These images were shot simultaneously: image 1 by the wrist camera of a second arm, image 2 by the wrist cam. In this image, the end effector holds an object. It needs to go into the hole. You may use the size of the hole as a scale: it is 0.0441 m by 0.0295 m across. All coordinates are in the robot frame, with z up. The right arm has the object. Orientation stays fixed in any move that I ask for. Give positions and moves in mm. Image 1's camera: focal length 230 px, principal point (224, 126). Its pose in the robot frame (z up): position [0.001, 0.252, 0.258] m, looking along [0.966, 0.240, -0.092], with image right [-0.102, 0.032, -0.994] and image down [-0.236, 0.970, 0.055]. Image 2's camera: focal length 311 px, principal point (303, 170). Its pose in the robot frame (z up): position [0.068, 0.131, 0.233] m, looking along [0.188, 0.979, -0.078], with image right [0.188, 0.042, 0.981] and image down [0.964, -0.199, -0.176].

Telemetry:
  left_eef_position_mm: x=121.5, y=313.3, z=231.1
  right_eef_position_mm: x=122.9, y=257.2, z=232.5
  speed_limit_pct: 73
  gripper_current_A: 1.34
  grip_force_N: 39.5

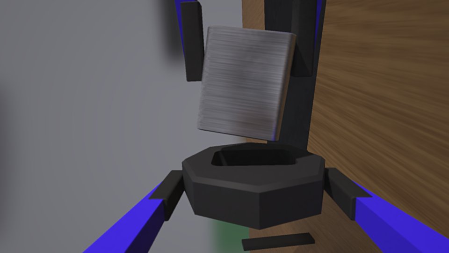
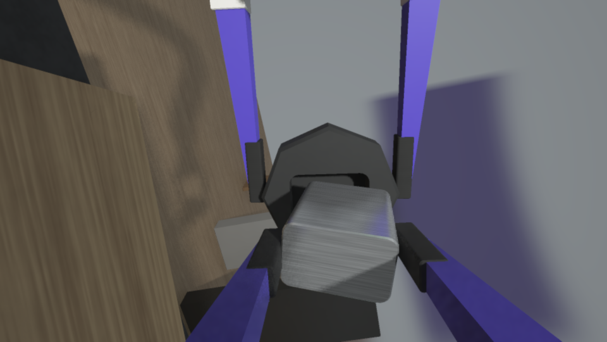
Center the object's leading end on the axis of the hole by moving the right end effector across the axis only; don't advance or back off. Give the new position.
x=121.3, y=257.1, z=225.2
